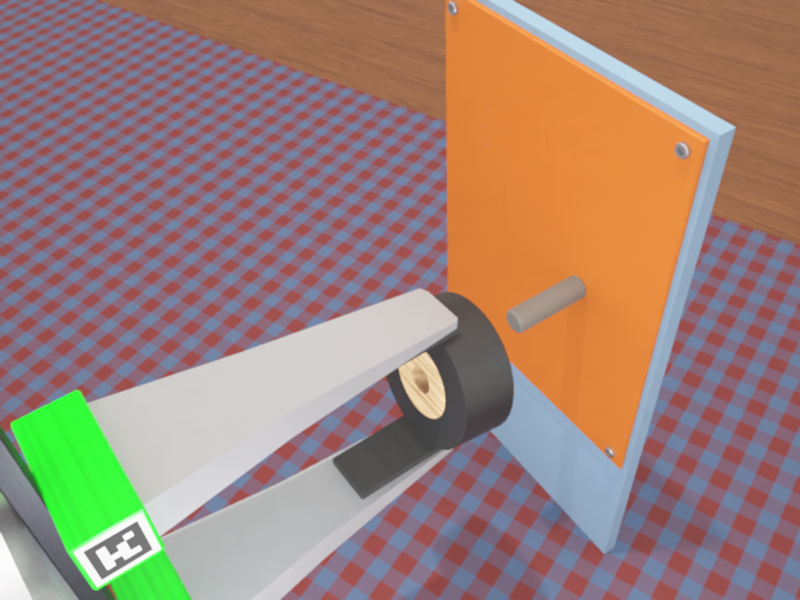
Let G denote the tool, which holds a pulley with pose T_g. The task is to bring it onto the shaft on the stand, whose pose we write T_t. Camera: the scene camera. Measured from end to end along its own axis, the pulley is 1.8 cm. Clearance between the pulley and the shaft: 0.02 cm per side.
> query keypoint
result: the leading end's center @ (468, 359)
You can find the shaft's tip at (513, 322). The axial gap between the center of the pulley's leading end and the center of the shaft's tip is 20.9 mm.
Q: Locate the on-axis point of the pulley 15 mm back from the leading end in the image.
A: (429, 376)
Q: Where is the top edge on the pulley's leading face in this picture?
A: (438, 294)
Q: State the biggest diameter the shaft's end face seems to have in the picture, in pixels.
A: 21 px
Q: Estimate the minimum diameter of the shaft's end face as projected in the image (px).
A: 10 px
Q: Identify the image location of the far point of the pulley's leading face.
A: (438, 375)
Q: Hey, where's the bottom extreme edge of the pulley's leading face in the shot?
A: (499, 425)
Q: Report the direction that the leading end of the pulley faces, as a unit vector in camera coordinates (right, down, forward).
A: [0.83, -0.31, 0.47]
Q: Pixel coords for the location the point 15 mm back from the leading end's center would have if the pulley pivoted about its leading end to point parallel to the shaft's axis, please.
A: (428, 381)
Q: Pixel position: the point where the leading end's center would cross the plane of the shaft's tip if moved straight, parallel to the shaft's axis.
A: (520, 329)
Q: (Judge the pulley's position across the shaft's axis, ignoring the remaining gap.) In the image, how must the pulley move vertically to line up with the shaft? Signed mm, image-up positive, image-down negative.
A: +3 mm
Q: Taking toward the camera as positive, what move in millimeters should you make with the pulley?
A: -2 mm
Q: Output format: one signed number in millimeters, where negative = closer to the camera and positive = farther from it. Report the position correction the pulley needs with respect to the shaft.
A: 2
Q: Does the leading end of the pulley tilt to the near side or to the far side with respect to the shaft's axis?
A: far side
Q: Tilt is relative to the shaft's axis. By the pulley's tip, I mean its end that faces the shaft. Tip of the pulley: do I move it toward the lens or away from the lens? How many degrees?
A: Toward the lens, 7.3°
